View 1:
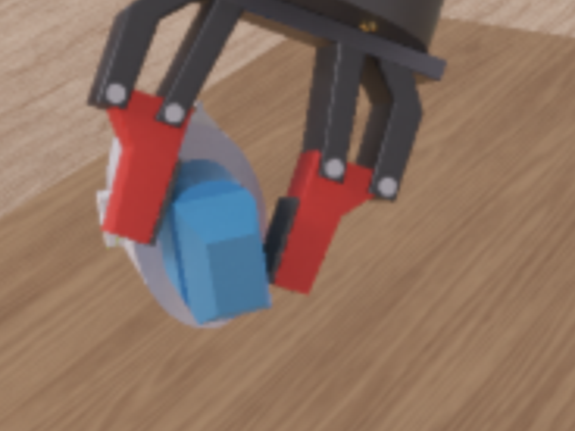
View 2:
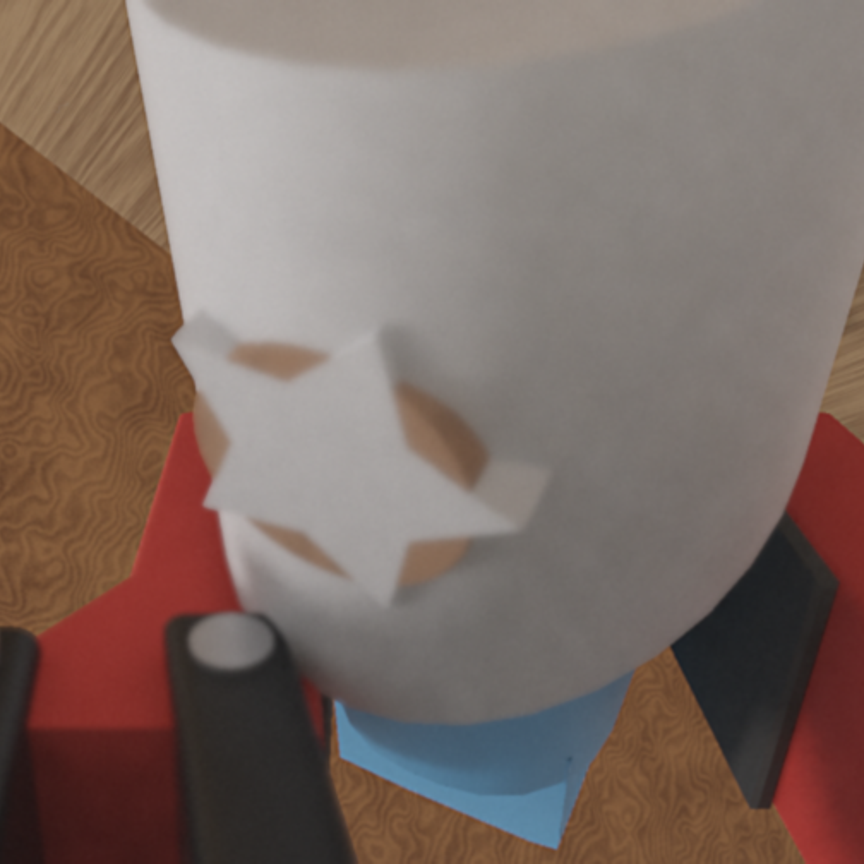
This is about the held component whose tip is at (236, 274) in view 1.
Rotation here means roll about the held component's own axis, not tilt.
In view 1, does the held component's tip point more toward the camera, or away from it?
Toward
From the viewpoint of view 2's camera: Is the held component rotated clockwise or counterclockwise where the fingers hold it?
Clockwise
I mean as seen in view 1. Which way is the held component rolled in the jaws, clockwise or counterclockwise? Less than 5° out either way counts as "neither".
Counterclockwise
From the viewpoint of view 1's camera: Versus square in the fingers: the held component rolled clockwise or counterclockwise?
Counterclockwise
